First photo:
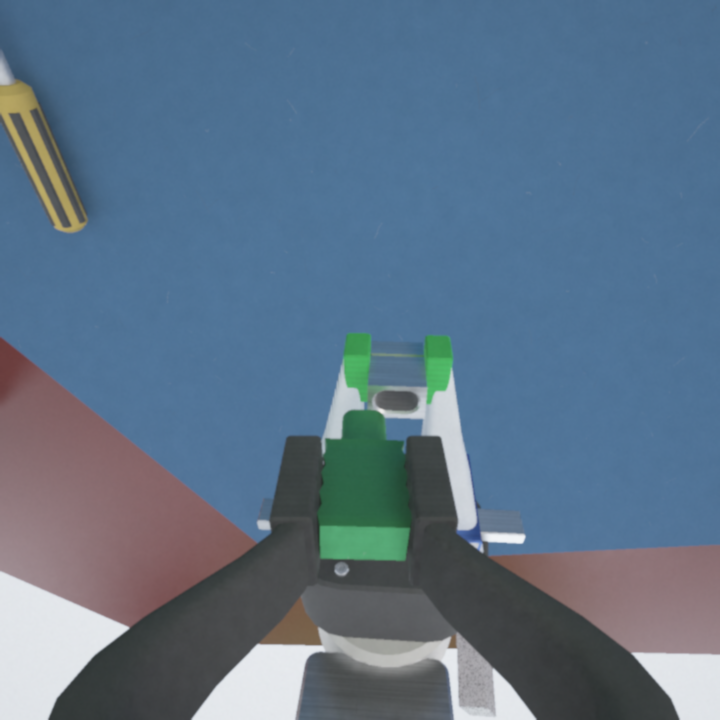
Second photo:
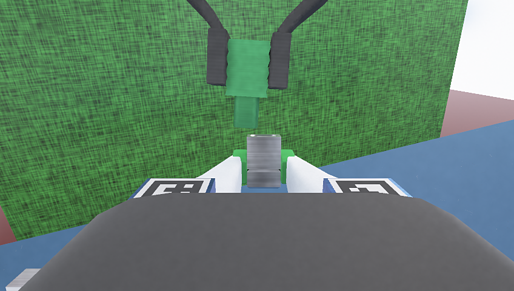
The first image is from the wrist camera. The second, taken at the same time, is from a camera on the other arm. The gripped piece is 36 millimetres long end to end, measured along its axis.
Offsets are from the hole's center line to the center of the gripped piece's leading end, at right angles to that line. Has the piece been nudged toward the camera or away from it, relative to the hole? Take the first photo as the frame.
Away from it

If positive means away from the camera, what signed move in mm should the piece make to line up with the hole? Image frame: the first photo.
-3 mm

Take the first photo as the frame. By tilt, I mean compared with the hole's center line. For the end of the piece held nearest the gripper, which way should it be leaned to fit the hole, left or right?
left

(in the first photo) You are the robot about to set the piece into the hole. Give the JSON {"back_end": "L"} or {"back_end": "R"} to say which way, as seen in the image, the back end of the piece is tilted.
{"back_end": "R"}

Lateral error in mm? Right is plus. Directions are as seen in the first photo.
-8 mm
